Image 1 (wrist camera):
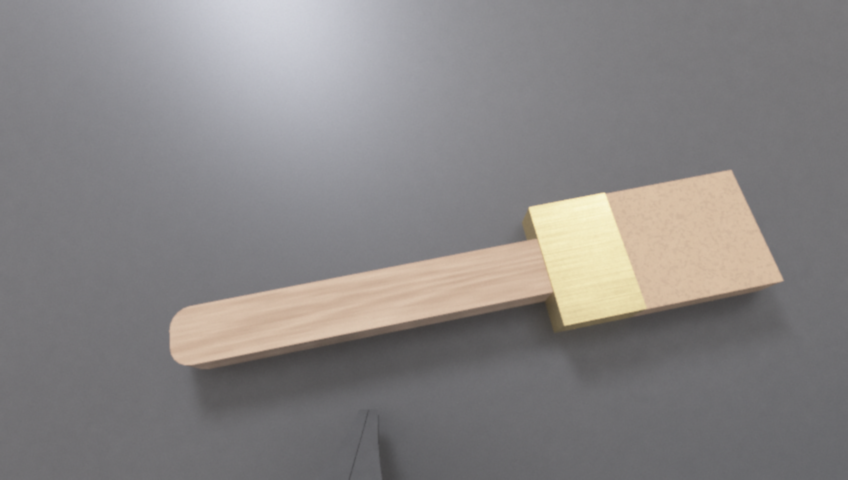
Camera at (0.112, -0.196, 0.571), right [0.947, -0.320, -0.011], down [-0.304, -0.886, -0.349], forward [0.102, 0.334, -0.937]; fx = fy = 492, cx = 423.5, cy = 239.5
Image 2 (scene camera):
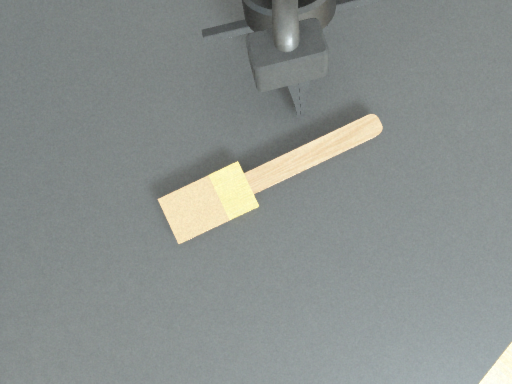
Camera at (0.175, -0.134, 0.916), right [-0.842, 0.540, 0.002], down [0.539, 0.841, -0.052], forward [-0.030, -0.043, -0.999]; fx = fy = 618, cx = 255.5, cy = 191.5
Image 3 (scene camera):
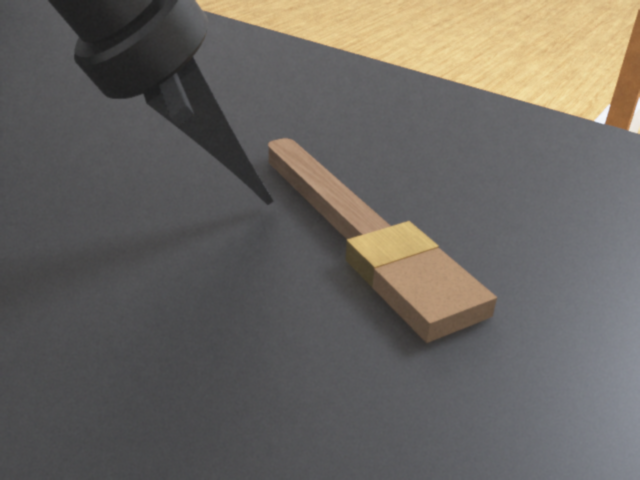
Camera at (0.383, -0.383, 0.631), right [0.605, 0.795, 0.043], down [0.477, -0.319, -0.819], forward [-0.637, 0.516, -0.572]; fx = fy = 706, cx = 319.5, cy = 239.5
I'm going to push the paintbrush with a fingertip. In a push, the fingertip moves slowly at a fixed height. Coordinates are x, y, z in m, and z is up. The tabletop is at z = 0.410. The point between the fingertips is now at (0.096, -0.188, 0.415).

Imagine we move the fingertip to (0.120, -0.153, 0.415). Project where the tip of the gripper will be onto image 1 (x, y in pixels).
(410, 279)

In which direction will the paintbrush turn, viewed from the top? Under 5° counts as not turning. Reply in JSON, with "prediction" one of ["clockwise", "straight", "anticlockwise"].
{"prediction": "clockwise"}
